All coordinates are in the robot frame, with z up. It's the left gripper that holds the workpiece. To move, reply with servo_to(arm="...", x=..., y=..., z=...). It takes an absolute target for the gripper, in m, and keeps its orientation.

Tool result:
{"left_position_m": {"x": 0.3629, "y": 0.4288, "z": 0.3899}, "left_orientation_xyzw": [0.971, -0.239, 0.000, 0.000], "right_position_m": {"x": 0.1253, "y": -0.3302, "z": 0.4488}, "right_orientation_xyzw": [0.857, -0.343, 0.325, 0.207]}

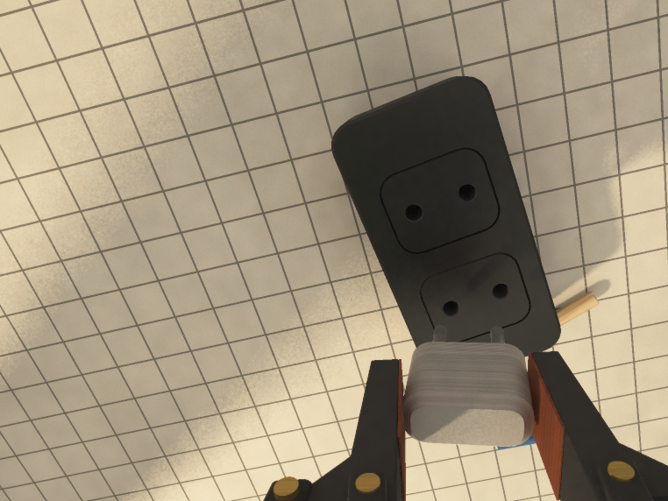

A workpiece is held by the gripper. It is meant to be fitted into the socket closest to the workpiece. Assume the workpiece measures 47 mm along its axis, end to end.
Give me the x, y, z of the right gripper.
{"x": 0.1253, "y": -0.3302, "z": 0.4488}
